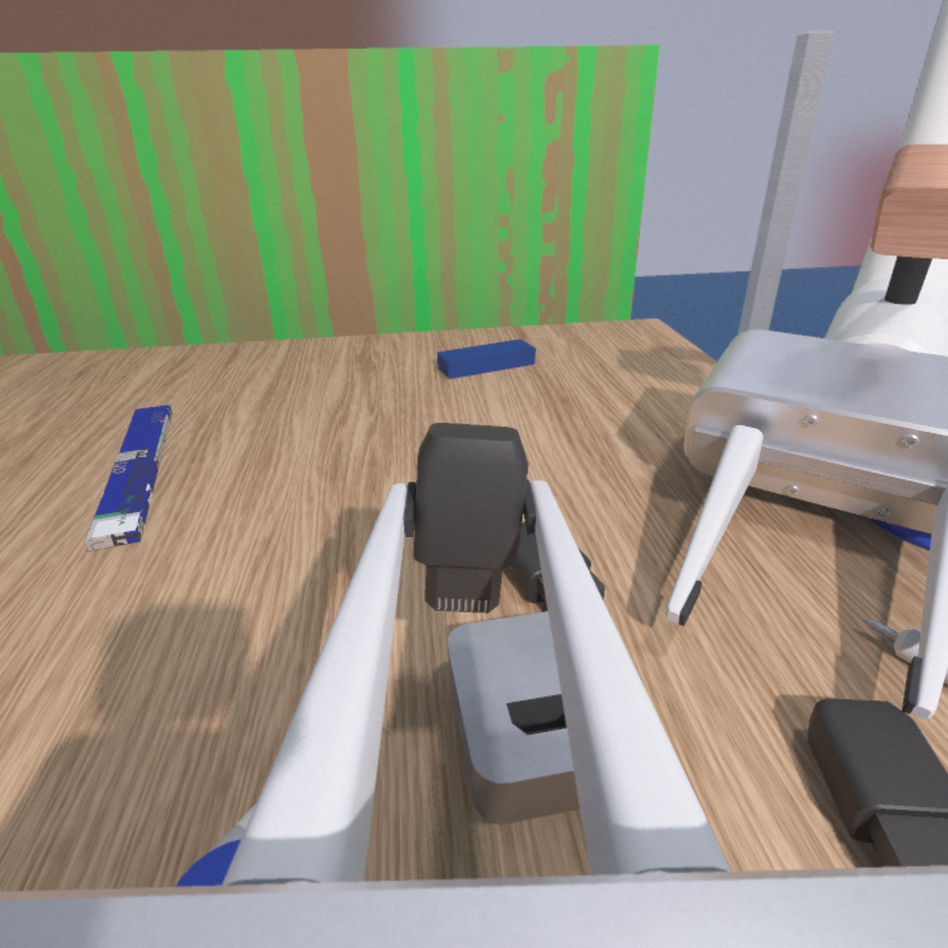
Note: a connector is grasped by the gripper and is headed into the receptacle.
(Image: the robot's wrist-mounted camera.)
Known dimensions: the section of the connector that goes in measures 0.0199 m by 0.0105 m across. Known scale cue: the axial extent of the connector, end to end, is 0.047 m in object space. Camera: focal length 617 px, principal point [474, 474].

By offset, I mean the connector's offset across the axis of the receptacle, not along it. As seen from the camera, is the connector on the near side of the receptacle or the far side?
far
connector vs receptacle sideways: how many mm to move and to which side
23.3 mm, right
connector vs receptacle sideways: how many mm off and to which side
23.3 mm, left
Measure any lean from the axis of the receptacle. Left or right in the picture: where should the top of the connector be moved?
Left
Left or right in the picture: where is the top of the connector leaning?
Right
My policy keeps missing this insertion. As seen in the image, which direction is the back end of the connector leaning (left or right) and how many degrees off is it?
Right, 5 degrees
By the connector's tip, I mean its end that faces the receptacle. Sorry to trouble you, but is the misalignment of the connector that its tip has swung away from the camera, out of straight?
No
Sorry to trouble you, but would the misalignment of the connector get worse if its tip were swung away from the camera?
No
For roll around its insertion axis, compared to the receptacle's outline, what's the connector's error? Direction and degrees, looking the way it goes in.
Clockwise 10°
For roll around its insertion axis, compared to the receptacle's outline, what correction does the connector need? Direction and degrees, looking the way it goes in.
Counterclockwise 10°
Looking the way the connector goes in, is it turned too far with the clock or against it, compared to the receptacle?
With it
